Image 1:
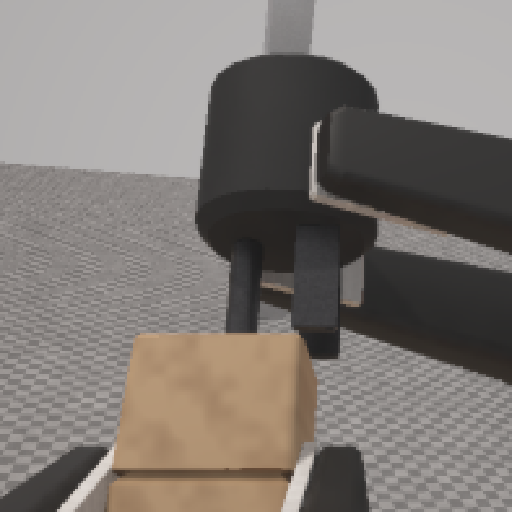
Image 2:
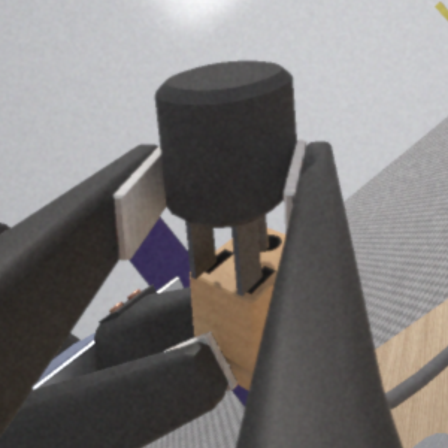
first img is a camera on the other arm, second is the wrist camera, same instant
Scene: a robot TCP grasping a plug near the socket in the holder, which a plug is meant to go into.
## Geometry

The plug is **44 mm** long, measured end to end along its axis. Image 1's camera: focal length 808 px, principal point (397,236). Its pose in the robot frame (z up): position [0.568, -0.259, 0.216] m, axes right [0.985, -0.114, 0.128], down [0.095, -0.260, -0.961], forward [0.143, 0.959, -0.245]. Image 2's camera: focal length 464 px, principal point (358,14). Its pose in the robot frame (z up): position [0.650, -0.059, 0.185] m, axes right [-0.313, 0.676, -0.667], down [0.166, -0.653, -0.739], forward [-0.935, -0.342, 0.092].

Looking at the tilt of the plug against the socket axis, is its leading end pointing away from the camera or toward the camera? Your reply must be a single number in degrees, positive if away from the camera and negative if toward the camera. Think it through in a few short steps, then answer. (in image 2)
If it were straight, the plug would be seen about 54° from end-on
It's seen about 56° from end-on
Its tail end leans 56 - 54 = 2° away from the camera, so its leading end points toward the camera
So: -2
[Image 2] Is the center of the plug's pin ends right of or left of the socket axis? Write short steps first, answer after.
Leading end at (242,264), socket at (252,256)
Gap along the axis ≈ 3.2 mm
Pushed straight in, it lands at (242,276)
Its miss has a component of 10.6 px left
Scale that way ≈ 4.47 px/mm
Offset = 10.6 / 4.47 = 2.4 mm
So: left
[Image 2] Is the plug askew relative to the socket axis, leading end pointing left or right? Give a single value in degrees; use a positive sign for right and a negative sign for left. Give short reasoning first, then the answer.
Leading end at (242,264)
30 mm back along its center line: (231,136)
If it were straight, that would be at (234,138)
The difference has a component of 3.3 px left
At about 4.83 px/mm, that's 3.3 / 4.83 = 0.7 mm
Its tail end leans asin(0.7 / 30) = 1° that way, so its leading end points right
So: 1
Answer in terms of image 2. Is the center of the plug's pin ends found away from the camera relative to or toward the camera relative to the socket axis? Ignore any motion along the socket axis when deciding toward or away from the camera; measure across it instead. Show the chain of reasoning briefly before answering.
Image 2: leading end at (242,264), socket at (252,256)
Image 1: leading end at (281,345), socket at (232,359)
Let g be the gap along the axis, d the offset away from image 2's camera, and s the offset to the right in image 2
s ≈ -2.4 mm
In image 2 it looks -1.1 mm out along the axis: 0.81 g + 0.58 d + 0.01 s = -1.1
In image 1 it looks 6.7 mm across the axis (right is positive): -0.86 d - 0.52 s = 6.7
Solving: g = 3.2 mm, d = -6.3 mm
So: toward
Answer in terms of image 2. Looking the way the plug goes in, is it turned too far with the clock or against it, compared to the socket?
Against it
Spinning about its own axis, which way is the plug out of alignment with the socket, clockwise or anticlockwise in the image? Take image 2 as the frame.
It's out anticlockwise.
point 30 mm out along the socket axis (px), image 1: (251,178)
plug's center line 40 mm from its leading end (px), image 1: (295,115)
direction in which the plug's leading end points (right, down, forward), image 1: [0.01, 0.90, -0.45]
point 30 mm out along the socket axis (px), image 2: (245,139)
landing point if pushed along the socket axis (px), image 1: (279,366)
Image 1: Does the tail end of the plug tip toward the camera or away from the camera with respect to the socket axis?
toward
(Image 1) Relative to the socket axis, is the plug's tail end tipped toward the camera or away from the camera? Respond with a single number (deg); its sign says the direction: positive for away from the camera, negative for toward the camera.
-2
